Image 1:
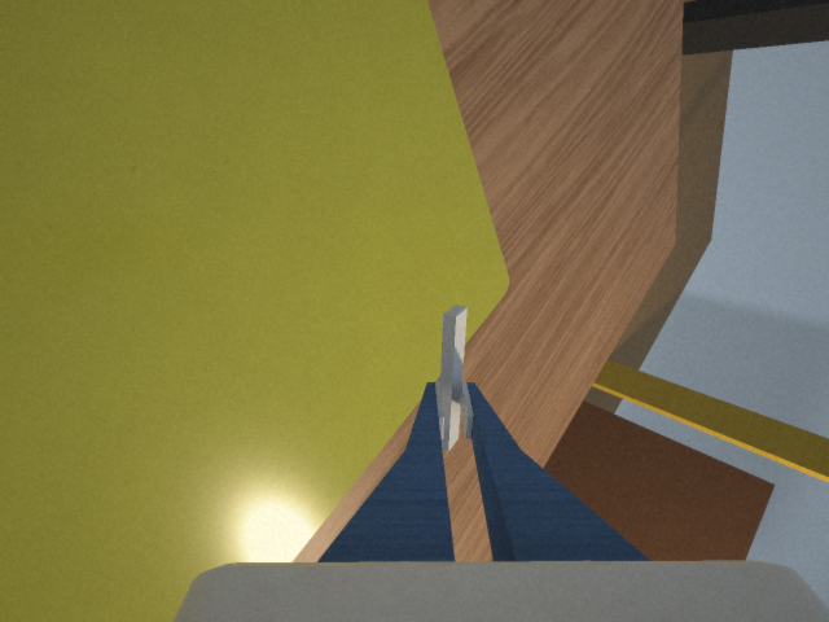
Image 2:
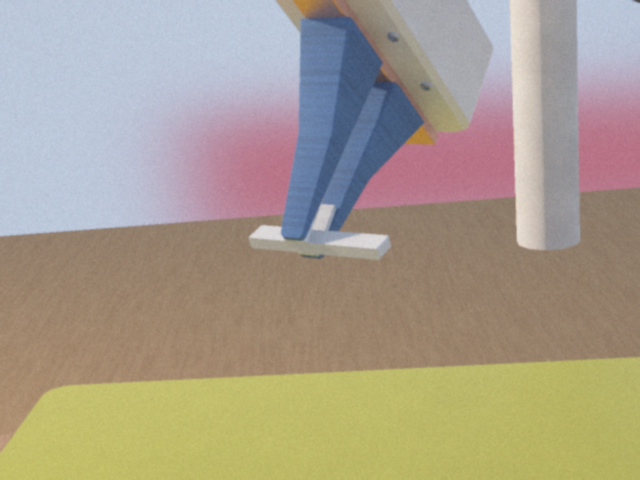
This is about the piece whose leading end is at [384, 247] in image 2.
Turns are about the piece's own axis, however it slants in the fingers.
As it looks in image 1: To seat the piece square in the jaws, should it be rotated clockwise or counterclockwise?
Counterclockwise
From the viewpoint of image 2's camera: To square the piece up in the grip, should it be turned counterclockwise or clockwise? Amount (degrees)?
30.6° counterclockwise
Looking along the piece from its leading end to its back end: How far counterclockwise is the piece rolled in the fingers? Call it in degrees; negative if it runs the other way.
-30.6
